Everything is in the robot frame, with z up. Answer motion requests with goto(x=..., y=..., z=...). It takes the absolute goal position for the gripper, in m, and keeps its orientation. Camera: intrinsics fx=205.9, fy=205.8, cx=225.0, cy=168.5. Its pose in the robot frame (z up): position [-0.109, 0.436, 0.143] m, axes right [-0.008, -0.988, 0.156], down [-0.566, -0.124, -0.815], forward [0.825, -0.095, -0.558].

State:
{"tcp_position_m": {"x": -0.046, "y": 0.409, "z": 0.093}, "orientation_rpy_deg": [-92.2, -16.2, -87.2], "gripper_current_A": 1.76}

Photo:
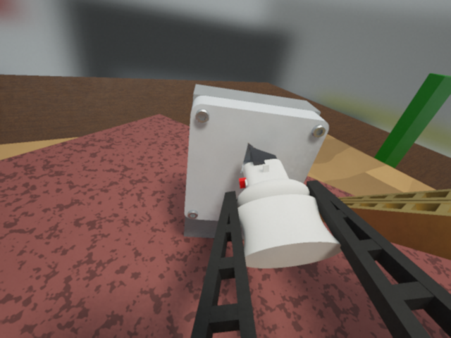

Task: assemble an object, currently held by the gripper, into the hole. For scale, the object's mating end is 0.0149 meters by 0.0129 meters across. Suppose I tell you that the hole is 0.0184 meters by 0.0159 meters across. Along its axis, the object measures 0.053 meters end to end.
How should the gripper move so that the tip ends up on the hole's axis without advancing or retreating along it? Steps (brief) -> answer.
Now at {"x": -0.046, "y": 0.409, "z": 0.093}
Move by {"x": 0.000, "y": 0.000, "z": -0.005}
x: -0.046 + 0.000 = -0.046
y: 0.409 + 0.000 = 0.409
z: 0.093 - 0.005 = 0.088
Final answer: goto(x=-0.046, y=0.409, z=0.088)
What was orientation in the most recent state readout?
[-92.2, -16.2, -87.2]
